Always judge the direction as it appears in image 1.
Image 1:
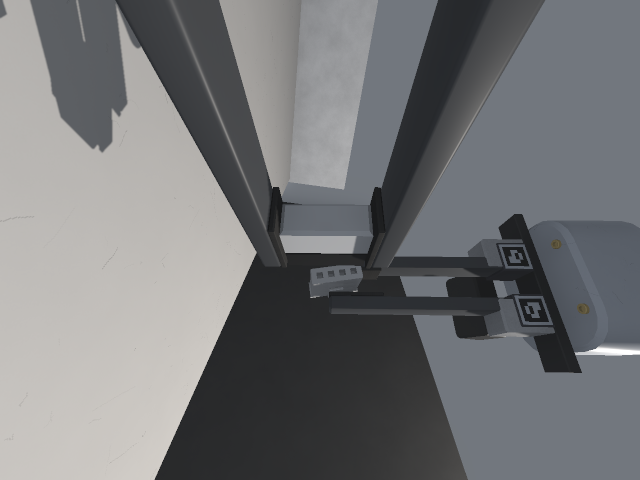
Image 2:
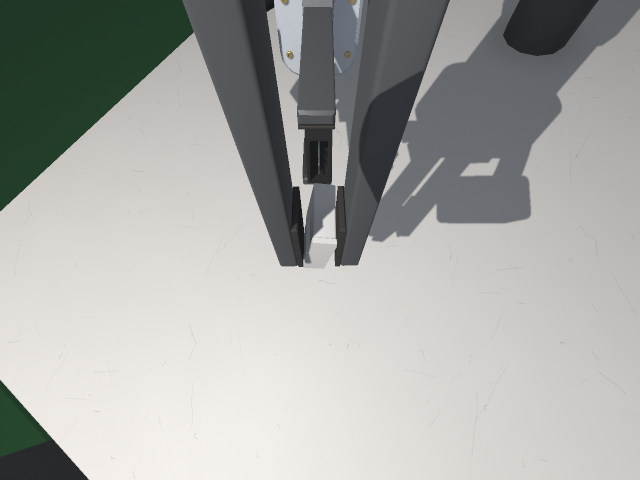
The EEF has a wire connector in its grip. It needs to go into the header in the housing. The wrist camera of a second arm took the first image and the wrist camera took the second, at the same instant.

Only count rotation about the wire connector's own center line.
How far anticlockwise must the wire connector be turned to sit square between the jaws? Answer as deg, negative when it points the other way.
-9.5
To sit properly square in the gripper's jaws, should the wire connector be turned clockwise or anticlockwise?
clockwise
